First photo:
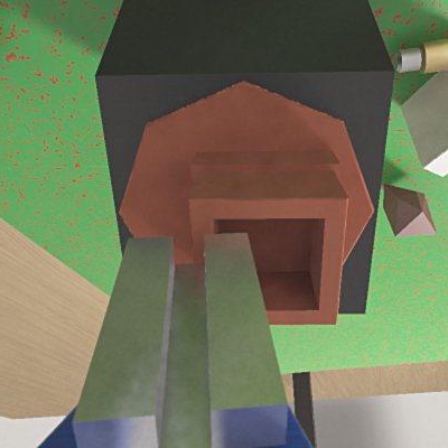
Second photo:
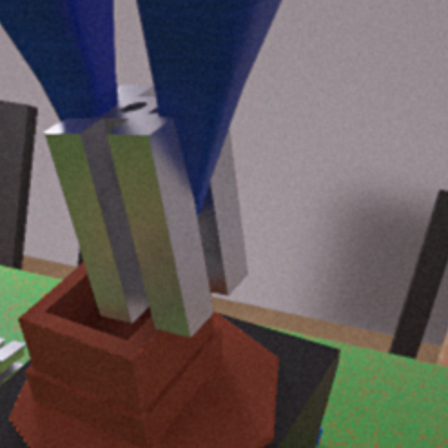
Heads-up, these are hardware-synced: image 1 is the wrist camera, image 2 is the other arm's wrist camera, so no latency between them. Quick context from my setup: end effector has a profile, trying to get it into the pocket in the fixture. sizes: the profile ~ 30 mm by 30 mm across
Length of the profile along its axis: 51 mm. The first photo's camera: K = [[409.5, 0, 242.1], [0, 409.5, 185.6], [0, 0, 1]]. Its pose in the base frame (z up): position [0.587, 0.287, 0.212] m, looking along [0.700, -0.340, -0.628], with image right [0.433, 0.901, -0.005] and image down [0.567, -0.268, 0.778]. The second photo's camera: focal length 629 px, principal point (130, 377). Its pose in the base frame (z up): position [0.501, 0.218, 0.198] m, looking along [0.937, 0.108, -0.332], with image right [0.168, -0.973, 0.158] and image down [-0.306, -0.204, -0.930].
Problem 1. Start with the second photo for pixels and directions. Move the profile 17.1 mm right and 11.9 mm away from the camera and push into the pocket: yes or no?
No. That move goes the wrong way. Tilt the profile's back end 6° right and 4° towards the camera, pivoting on its tip. Move the profile 17.1 mm left and 11.9 mm away from the camera. Then slide it straight in.
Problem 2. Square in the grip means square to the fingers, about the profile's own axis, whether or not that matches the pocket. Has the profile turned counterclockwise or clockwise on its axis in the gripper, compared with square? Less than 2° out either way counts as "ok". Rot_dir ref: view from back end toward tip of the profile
ok
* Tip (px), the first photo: (190, 284)
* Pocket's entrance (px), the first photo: (267, 267)
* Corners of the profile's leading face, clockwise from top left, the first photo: (128, 238), (247, 232), (245, 325), (139, 332)
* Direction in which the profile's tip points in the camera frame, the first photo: [-0.11, -0.38, 0.92]
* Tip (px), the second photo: (174, 295)
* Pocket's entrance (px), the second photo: (114, 296)
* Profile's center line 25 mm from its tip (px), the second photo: (156, 212)
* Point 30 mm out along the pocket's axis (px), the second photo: (98, 205)
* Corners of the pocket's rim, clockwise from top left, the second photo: (44, 311), (103, 259), (184, 281), (127, 340)
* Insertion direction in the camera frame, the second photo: [0.13, 0.72, 0.68]
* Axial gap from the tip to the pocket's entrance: 6.1 mm
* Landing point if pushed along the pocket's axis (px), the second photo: (176, 312)
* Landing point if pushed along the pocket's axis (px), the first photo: (193, 271)
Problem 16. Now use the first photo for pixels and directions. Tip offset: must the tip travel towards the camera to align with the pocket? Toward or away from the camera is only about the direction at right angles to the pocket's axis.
Yes
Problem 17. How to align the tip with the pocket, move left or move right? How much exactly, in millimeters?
20.6 mm right
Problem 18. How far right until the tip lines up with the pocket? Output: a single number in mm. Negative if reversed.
20.6
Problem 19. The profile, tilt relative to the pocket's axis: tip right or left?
Left
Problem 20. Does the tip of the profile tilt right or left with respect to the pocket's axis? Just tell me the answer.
Left
